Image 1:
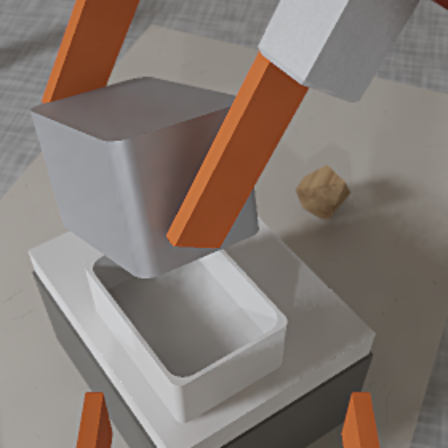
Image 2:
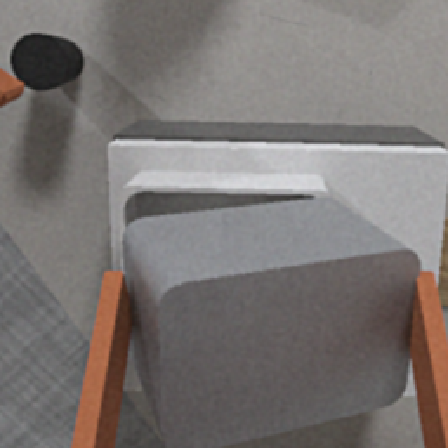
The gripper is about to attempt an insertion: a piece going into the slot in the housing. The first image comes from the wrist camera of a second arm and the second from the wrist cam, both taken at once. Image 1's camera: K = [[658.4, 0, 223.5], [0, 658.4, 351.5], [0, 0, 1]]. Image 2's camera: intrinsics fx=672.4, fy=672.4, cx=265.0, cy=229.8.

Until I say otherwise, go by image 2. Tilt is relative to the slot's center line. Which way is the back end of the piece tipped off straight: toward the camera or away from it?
The back end is tipped away from the camera.

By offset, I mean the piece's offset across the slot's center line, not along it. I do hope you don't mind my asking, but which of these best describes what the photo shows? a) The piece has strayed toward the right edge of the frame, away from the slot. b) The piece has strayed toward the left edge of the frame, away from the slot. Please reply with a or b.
a

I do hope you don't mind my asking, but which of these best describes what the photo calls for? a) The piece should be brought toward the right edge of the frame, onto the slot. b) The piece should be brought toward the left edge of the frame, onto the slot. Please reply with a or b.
b

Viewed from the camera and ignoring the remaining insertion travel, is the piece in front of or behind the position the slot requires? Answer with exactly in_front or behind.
in_front

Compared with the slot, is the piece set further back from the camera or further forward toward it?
Further forward

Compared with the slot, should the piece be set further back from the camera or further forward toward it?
Further back

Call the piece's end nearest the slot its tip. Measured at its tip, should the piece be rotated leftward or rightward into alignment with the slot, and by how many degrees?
Rightward, 23°

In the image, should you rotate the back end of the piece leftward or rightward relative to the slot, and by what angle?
Leftward, 23°

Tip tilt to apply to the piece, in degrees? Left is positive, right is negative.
-23°
